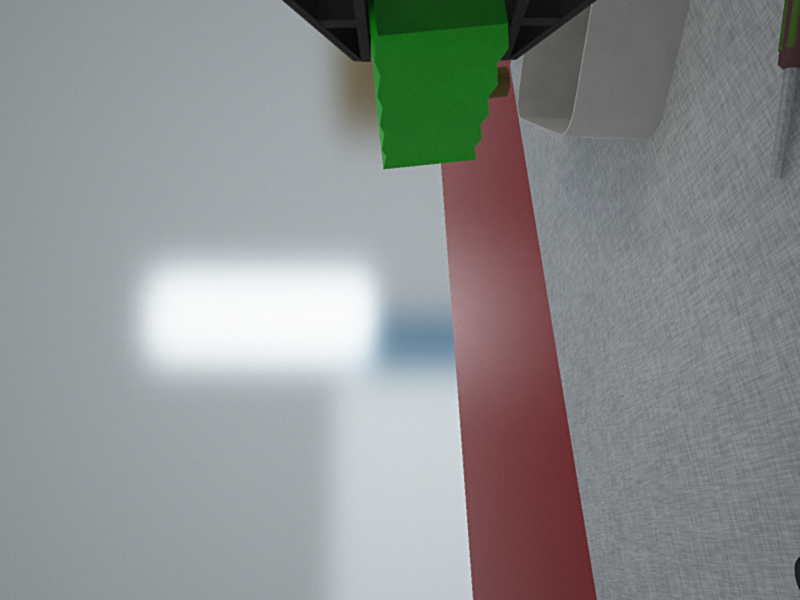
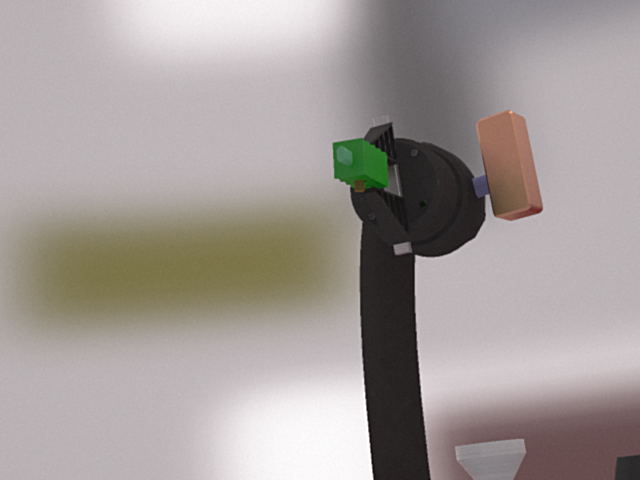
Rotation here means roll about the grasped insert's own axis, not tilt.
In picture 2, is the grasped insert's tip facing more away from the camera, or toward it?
Toward
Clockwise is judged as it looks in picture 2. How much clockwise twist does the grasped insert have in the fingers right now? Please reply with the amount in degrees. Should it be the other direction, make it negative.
6
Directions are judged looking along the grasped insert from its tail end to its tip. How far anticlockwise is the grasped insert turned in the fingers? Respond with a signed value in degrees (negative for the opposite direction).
6
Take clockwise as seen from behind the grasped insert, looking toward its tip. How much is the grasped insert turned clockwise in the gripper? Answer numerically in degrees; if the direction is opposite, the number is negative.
-6
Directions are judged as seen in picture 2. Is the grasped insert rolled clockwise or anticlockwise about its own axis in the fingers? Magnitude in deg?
Clockwise, 6°
